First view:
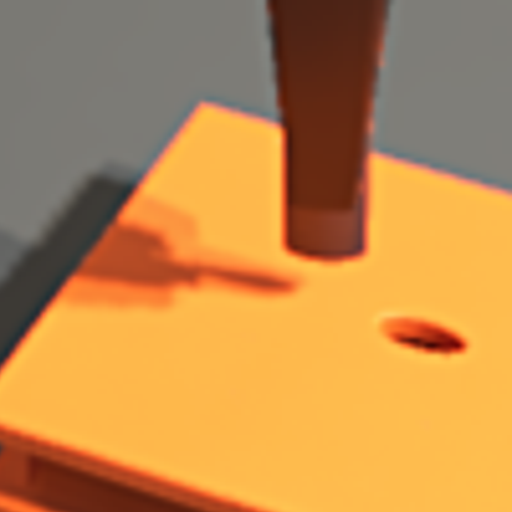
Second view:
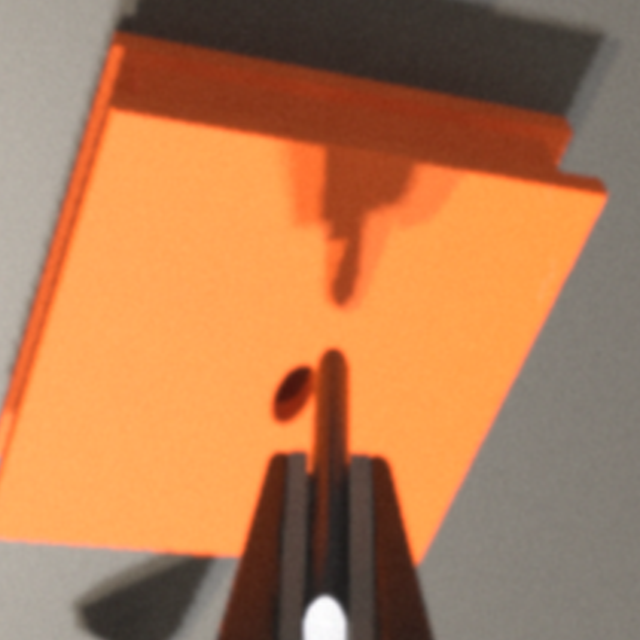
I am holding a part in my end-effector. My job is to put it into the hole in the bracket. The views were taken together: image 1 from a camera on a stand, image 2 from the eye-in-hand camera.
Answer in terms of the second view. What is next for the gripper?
Swing the part's back end 10° to the right and 5° further from the camera, pivoting on its leading end. Turn it 18° clockwise, as seen from its back end. Move the part 4.9 mm to the left and 10.4 mm further from the camera. Then push it straight in.
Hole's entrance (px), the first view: [421, 333]
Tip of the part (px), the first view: [325, 249]
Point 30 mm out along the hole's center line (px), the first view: [451, 104]
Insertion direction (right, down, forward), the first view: [-0.09, 0.77, 0.63]
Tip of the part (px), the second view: [333, 376]
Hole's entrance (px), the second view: [294, 394]
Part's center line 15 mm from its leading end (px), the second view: [329, 493]
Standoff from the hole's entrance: 7.3 mm
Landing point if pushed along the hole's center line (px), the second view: [323, 325]
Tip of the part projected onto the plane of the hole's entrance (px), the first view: [320, 302]
